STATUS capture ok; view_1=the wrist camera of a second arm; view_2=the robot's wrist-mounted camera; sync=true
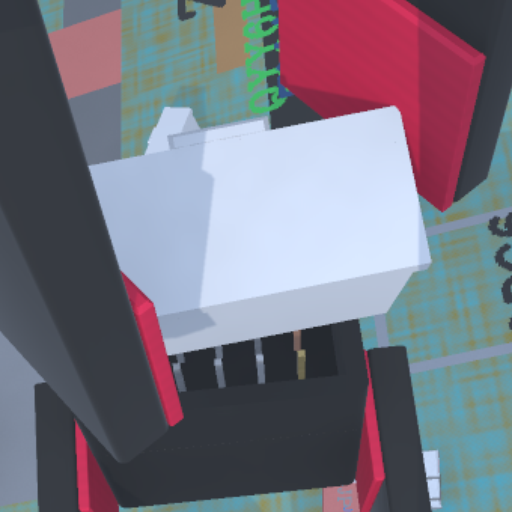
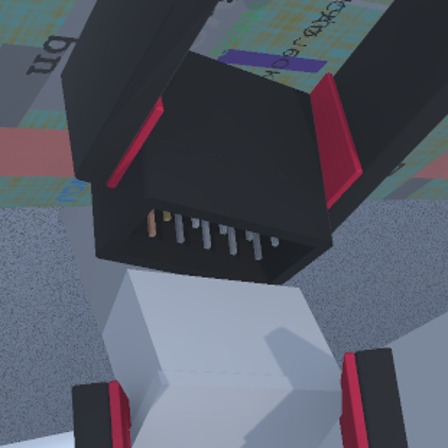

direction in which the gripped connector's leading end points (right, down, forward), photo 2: [-0.31, -0.77, 0.55]

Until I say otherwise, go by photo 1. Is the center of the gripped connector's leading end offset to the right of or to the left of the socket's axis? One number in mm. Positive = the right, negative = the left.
3

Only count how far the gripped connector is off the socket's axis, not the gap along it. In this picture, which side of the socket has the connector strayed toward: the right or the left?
It has strayed toward the right.

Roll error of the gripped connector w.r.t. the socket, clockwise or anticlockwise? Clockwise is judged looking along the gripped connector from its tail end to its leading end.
anticlockwise

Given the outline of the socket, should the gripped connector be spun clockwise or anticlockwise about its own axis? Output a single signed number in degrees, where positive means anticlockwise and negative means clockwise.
-5
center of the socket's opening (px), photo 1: [215, 336]
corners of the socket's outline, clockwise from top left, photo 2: [153, 208], [315, 247], [268, 284], [113, 253]
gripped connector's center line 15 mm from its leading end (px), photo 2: [237, 396]
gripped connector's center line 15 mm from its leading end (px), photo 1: [237, 233]
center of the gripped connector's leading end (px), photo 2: [202, 309]
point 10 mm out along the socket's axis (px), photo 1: [205, 278]
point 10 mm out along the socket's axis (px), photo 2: [224, 318]
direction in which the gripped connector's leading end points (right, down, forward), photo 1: [0.01, 0.06, 1.00]
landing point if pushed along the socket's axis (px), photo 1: [248, 334]
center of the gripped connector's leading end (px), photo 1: [243, 280]

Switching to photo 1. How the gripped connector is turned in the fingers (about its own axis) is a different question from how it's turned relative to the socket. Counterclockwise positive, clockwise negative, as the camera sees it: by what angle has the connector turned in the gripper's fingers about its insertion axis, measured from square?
-29°

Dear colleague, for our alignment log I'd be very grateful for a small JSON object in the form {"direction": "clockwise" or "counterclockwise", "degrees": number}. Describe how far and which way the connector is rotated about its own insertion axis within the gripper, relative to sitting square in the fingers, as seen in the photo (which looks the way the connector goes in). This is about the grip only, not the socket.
{"direction": "clockwise", "degrees": 29}
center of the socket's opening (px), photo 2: [216, 250]
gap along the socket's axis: 9 mm

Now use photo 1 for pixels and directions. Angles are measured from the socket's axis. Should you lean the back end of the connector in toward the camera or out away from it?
away
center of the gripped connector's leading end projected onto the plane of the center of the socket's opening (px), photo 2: [195, 244]
